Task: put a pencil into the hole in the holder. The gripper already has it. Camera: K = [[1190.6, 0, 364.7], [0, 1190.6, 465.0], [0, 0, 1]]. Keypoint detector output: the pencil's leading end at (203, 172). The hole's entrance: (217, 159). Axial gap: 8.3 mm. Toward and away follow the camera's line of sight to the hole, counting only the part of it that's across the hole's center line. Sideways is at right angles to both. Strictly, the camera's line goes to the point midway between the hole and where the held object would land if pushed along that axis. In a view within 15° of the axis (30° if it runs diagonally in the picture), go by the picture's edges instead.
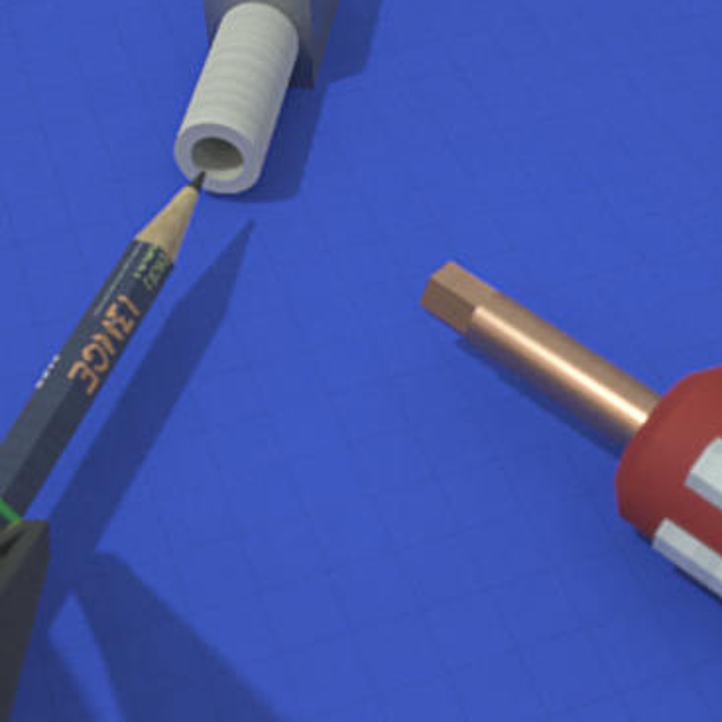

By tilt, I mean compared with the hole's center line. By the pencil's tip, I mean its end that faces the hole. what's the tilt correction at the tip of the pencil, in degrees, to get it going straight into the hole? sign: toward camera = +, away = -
-4°
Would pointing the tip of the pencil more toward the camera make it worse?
Yes
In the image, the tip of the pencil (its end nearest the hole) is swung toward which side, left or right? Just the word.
right
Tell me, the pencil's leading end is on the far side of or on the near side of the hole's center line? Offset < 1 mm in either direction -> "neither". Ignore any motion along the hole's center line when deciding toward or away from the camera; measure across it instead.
near side
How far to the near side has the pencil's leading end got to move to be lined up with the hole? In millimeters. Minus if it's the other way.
-4
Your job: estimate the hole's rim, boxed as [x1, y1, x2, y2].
[190, 136, 244, 180]
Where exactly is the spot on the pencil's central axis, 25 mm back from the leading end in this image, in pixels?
(141, 272)
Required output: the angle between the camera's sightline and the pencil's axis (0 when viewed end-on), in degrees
48
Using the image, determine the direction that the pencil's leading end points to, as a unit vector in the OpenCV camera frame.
[0.32, -0.77, 0.55]
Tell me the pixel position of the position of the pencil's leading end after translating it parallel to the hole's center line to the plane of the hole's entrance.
(214, 141)
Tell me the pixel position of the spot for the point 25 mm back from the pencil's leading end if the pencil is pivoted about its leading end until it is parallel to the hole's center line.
(167, 276)
